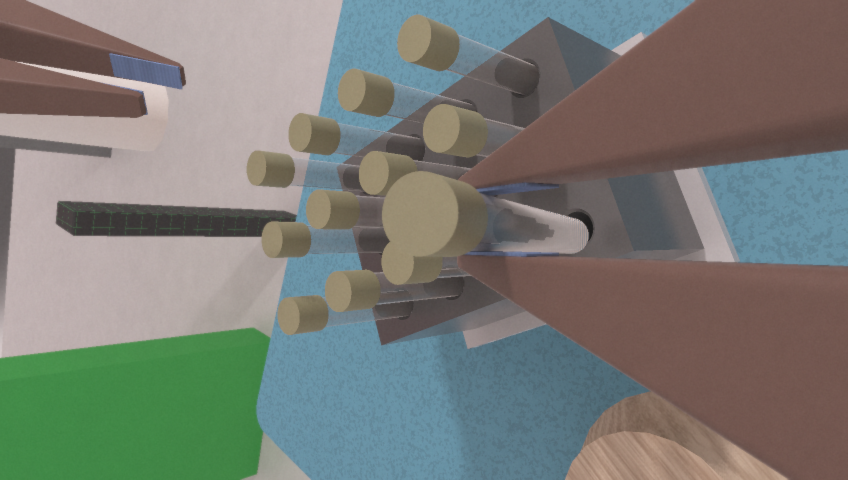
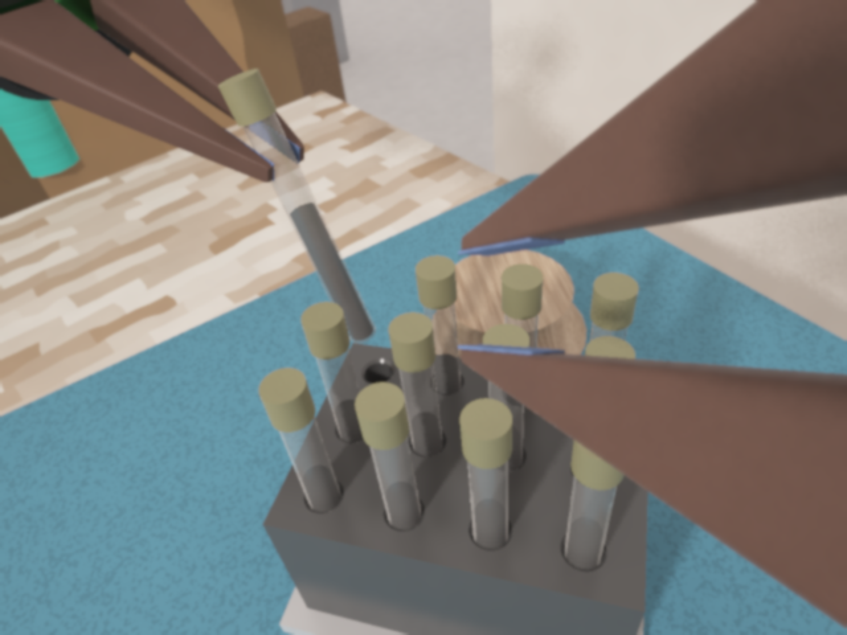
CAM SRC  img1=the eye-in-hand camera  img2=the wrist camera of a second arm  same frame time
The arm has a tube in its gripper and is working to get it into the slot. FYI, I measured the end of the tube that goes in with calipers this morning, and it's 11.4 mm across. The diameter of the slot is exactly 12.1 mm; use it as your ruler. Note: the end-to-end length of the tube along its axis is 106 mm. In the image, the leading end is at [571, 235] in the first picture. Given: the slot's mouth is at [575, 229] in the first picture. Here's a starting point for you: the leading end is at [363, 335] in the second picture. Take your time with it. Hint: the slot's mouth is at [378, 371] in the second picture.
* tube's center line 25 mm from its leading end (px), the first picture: [550, 232]
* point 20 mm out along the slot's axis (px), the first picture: [545, 228]
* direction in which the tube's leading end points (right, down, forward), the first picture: [0.45, 0.03, 0.89]
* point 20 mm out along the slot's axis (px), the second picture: [370, 337]
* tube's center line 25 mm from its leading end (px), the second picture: [339, 285]
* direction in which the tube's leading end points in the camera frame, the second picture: [0.32, 0.78, 0.54]
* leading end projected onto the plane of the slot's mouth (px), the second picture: [369, 361]
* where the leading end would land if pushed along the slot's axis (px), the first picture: [593, 236]

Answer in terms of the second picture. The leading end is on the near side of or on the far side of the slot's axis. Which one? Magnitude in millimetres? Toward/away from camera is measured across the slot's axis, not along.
7 mm to the far side

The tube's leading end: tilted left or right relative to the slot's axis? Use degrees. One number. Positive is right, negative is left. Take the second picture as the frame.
11

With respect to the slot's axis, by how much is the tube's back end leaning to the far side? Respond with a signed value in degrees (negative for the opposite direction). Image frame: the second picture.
11

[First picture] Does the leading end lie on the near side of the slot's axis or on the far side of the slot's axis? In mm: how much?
7 mm to the near side

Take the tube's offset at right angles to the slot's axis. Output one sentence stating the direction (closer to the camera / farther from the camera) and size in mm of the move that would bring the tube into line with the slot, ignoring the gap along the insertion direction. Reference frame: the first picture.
Move it 7 mm farther from the camera.
